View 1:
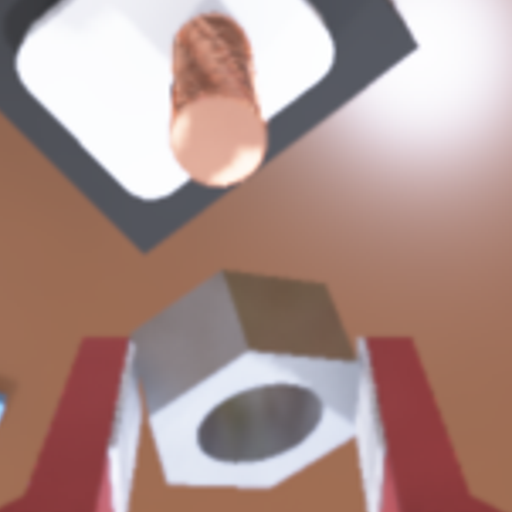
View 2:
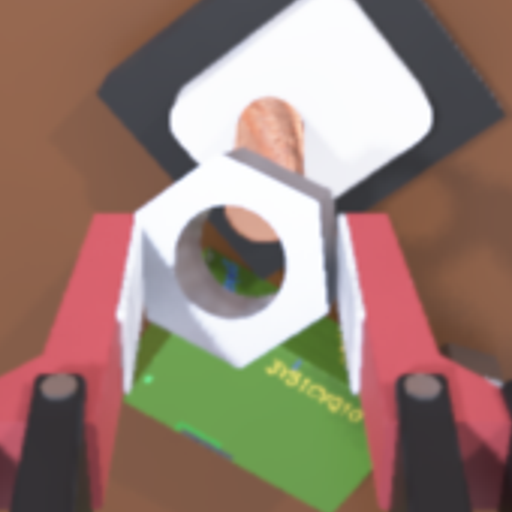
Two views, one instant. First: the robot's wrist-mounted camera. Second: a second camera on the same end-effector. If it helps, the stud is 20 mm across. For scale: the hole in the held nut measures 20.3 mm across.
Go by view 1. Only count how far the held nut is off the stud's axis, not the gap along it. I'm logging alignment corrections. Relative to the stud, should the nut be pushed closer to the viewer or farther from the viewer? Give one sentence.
It should be pushed closer to the viewer.
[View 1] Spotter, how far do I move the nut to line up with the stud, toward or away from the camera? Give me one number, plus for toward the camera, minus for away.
+15 mm
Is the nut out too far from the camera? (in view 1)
Yes
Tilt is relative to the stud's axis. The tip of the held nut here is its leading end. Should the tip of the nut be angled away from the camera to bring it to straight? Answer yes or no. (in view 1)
yes
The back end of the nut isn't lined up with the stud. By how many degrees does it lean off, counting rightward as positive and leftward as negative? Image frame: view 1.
+10.8°
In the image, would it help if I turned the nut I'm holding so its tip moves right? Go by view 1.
Yes
